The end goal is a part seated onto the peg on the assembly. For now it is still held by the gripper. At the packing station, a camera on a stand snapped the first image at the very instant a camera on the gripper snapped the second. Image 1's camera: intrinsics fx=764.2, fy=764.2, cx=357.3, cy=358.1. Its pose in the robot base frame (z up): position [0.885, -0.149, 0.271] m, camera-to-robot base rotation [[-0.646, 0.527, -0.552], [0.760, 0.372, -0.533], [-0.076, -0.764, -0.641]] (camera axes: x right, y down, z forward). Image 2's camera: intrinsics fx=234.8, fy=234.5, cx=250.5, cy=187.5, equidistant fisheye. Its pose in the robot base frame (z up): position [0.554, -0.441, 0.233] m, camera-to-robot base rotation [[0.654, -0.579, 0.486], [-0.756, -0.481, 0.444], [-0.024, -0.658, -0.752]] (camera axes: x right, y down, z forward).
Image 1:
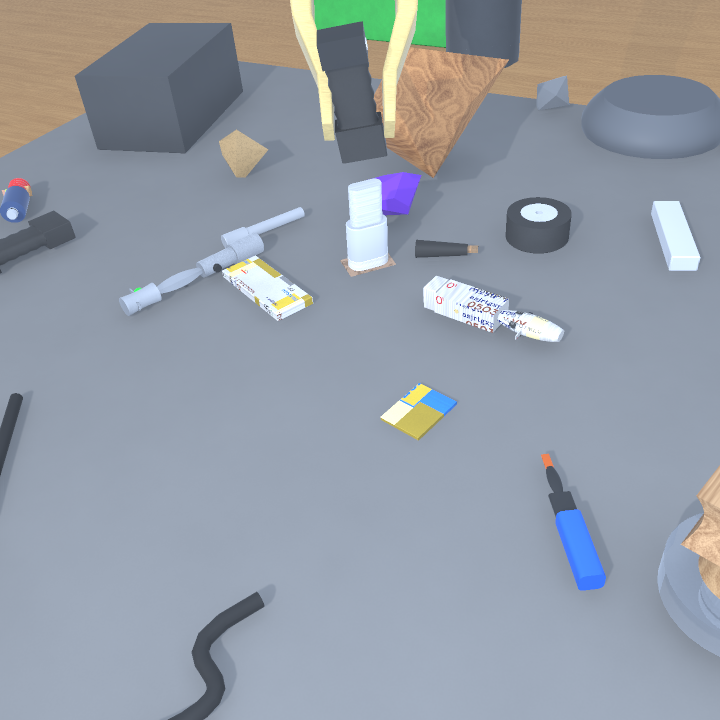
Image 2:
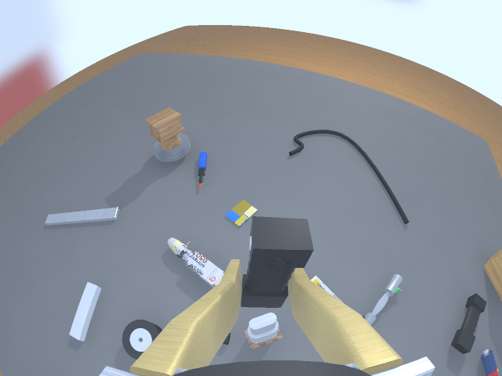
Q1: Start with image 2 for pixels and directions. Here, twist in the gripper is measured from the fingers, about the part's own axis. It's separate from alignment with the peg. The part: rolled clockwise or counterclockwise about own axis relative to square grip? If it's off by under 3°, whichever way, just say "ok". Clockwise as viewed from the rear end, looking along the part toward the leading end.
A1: ok
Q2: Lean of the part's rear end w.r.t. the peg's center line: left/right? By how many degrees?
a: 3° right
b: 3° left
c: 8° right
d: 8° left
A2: c
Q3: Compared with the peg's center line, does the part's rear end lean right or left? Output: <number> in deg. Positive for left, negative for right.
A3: -8
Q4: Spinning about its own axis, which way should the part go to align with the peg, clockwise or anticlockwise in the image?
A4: It should go anticlockwise.
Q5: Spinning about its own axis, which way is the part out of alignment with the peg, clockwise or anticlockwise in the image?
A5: It's out clockwise.
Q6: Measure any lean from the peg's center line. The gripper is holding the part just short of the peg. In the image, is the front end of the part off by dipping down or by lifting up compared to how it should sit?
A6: down
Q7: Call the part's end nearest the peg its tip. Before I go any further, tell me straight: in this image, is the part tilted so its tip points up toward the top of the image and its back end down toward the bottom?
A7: No
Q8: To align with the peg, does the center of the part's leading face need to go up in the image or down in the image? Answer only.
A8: down
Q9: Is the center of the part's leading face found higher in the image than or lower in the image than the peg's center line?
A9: higher
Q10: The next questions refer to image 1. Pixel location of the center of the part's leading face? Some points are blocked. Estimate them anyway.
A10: [364, 153]
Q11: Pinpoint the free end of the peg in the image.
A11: [364, 184]
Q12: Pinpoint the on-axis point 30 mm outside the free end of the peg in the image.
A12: [362, 138]
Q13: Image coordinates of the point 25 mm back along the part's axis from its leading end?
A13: [356, 113]
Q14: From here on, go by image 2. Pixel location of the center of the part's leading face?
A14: [261, 297]
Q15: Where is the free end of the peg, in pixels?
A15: [262, 321]
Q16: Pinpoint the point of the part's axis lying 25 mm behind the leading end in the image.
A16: [266, 281]
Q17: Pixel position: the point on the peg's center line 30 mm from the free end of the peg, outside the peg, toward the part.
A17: [262, 310]
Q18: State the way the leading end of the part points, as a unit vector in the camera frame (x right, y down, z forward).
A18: [-0.09, 0.74, 0.66]
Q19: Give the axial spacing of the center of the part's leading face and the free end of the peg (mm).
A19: 26.0
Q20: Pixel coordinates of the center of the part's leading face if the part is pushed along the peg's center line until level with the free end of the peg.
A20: [261, 308]
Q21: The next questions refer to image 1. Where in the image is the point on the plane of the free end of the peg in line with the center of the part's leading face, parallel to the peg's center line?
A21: [366, 193]
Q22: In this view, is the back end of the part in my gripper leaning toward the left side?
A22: Yes
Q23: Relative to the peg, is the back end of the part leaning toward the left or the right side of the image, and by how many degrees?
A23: Toward the left side, 8 degrees
